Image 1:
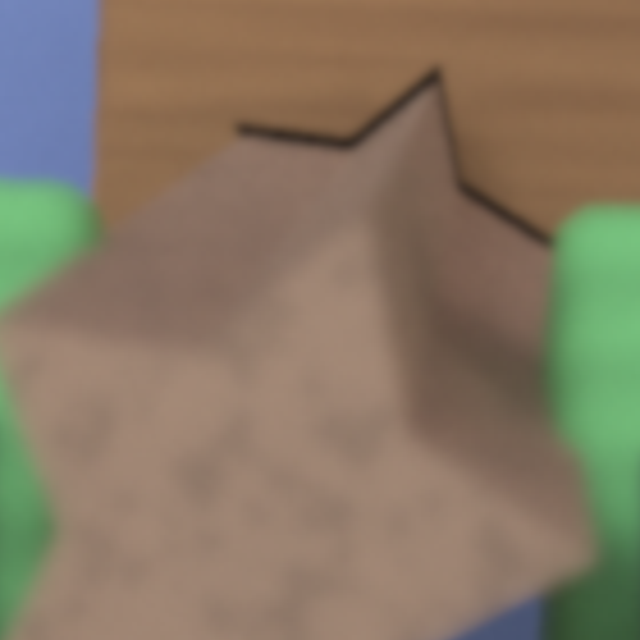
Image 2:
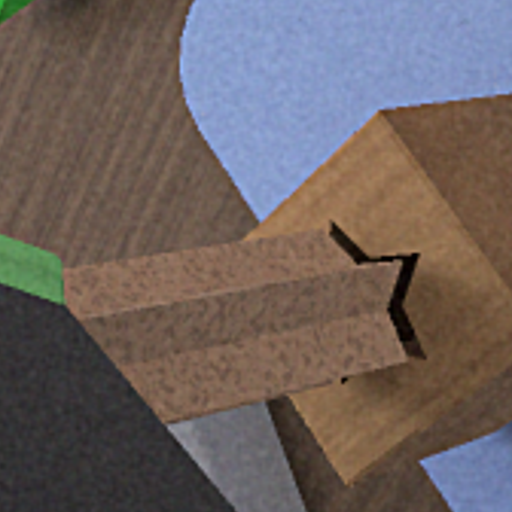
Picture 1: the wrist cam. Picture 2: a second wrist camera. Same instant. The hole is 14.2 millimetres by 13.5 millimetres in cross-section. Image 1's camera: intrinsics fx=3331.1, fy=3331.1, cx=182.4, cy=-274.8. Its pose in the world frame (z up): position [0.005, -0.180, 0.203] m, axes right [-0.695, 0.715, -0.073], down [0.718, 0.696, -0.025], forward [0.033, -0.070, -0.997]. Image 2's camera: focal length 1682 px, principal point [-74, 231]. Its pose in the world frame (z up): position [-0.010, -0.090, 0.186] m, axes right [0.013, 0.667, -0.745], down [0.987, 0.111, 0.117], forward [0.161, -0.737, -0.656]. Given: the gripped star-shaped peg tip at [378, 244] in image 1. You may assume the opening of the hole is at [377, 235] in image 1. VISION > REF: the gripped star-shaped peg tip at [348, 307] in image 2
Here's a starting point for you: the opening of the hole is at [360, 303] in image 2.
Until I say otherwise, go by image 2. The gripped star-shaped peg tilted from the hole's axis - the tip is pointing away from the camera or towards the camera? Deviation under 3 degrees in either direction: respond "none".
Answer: none
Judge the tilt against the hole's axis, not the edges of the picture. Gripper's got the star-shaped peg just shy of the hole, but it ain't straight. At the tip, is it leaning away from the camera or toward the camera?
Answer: Toward
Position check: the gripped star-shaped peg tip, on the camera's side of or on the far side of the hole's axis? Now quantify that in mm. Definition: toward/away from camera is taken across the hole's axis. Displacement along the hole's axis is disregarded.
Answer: 0.1 mm to the camera's side
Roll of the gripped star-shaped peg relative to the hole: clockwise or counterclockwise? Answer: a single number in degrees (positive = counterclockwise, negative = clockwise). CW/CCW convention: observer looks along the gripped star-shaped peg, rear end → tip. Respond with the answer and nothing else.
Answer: 0
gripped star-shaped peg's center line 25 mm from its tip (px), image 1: [348, 311]
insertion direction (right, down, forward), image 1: [0.07, 0.03, 1.00]
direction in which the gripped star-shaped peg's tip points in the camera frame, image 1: [0.10, 0.07, 0.99]
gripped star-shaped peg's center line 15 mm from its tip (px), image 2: [228, 332]
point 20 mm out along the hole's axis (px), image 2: [208, 342]
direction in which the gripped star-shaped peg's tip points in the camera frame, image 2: [0.78, -0.10, 0.62]
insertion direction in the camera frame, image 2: [0.75, -0.12, 0.66]
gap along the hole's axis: 1.9 mm
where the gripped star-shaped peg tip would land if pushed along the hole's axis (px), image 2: [361, 304]
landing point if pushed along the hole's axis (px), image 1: [378, 238]
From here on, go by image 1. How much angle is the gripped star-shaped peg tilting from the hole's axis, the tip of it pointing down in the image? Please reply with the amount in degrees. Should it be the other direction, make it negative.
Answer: 2
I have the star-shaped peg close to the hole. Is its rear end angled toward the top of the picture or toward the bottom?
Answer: Top
